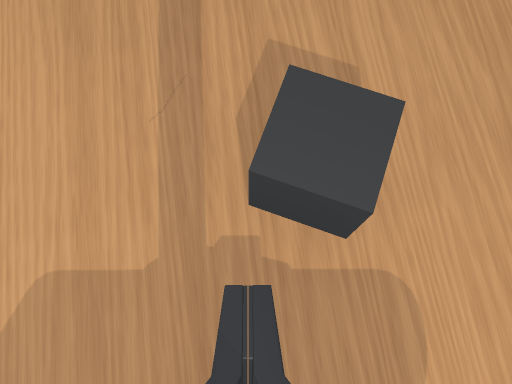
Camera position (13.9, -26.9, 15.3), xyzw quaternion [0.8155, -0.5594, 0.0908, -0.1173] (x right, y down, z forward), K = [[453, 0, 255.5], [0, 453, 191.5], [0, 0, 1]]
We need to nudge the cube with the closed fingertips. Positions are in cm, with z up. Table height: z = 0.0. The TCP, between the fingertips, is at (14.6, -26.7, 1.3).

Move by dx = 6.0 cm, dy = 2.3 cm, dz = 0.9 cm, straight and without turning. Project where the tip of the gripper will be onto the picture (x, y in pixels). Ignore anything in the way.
(250, 99)

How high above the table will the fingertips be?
2.3 cm

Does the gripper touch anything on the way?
Yes

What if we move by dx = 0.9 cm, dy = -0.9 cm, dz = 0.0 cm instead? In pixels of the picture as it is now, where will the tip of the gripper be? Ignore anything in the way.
(286, 288)

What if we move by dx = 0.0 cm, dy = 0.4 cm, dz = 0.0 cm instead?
(234, 301)

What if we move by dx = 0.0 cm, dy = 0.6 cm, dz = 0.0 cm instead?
(229, 299)

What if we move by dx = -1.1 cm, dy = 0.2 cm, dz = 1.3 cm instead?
(224, 342)
